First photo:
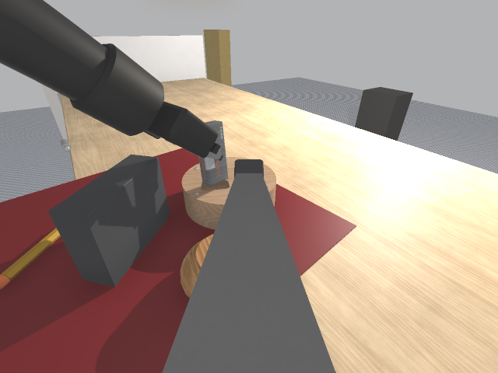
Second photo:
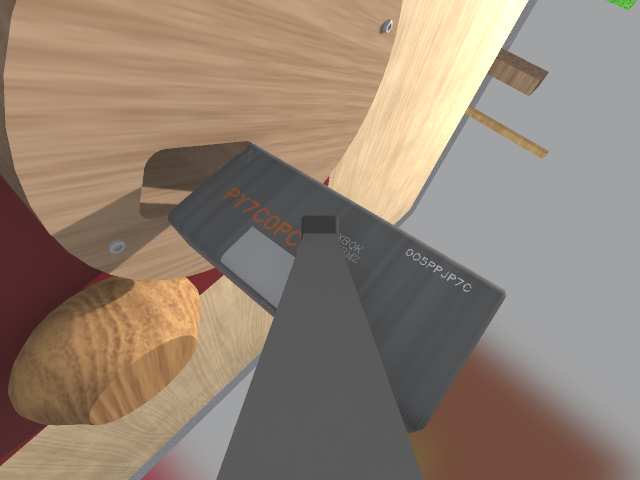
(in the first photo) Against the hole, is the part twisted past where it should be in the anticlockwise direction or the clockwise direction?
anticlockwise

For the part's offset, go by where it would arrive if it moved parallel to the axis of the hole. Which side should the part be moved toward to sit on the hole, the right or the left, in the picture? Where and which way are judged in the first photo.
left

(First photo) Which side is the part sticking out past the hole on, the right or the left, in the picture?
right

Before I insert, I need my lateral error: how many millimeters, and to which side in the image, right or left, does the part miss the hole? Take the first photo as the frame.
1 mm, right

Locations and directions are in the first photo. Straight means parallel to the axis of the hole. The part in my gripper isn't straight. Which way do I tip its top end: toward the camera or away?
Toward the camera.

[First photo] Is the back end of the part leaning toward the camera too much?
No

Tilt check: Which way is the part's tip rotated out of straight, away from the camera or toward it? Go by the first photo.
The tip is rotated 8° toward the camera.

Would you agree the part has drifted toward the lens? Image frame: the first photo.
Yes

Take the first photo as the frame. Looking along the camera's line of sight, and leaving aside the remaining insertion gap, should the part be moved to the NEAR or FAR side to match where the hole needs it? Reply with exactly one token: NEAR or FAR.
FAR

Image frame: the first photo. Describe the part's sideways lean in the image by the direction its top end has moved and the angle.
Left, 3°

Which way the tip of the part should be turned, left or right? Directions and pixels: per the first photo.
It should be turned to the left.
